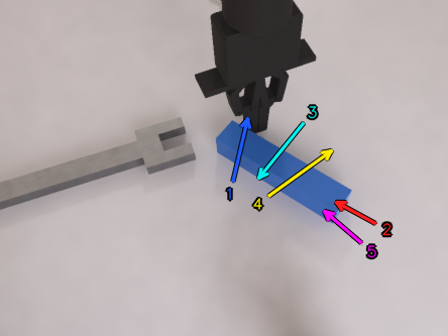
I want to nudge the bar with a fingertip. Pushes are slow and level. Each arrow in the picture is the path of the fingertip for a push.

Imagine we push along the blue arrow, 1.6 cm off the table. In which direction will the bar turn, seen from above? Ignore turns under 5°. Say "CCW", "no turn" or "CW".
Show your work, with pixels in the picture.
The push goes from (233, 180) to (247, 119).
In the picture, it goes mostly up.
The center of mass is at (281, 170).
The push's line passes left of the center of mass.
Pushing up, left of the center of mass, turns it clockwise.
Answer: CW
